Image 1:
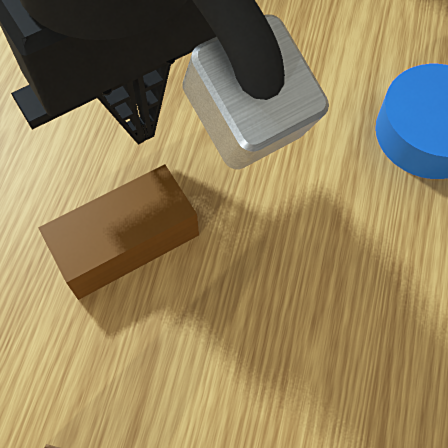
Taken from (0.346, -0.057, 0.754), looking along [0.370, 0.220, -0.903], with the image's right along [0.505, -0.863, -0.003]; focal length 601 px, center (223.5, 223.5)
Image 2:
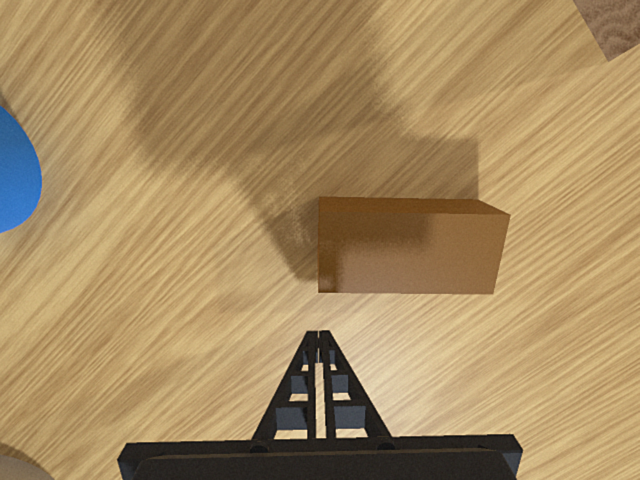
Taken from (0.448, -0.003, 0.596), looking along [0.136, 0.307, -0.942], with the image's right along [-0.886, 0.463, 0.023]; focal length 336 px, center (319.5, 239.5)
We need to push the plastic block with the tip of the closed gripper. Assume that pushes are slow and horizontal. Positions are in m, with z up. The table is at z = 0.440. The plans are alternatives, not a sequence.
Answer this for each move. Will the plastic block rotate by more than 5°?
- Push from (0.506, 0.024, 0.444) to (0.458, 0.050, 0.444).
No
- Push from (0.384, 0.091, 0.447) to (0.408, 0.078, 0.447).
No
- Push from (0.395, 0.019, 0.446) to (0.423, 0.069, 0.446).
Yes
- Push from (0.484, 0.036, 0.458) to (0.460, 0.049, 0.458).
No
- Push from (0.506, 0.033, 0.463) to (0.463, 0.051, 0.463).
No
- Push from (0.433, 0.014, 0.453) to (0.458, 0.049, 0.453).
Yes
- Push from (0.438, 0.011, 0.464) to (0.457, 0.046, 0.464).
Yes
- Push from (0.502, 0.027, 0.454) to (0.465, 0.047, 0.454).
No
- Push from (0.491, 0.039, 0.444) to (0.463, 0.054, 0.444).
No
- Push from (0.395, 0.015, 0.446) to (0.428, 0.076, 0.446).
Yes
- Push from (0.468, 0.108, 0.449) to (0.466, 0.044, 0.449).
Yes
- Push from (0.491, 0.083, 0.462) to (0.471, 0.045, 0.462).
Yes
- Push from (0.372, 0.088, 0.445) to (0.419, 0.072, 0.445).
No
